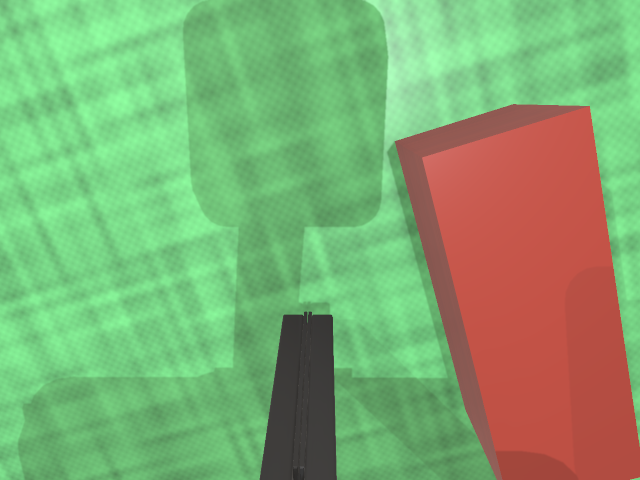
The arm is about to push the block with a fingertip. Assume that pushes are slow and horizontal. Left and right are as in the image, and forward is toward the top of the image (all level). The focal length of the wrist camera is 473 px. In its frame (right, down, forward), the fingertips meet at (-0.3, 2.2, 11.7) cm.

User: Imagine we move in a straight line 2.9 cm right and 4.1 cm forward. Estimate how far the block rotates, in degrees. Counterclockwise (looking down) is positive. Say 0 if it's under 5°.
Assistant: -16
